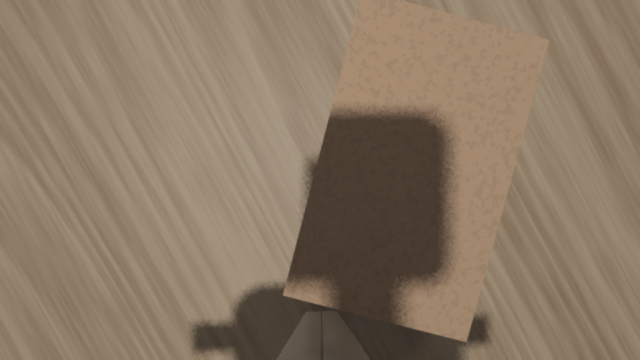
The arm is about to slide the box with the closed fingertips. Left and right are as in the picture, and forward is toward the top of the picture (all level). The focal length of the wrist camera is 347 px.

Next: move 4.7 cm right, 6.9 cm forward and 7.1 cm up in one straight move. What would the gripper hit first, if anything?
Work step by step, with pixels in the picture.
Path of the gripper's tip: [321, 315] to [526, 150]
Height above the table: 0.9 cm to 8.1 cm
After 4.0 cm, a finger hits the box at [466, 340].
Answer: The box

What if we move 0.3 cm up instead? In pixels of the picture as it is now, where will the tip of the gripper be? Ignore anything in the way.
[321, 317]
